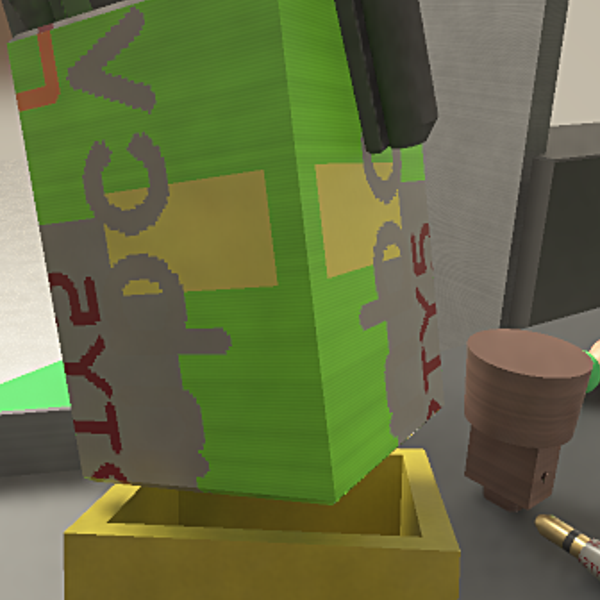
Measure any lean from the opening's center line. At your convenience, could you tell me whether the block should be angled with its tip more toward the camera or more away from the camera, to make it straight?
Toward

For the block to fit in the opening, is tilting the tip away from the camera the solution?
No

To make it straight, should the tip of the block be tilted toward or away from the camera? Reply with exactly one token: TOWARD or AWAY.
TOWARD

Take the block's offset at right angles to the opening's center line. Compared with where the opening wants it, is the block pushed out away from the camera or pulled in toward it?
Pulled in

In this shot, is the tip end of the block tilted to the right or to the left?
It's tilted to the right.

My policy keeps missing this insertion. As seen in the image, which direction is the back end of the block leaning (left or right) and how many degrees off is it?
Left, 7.8 degrees
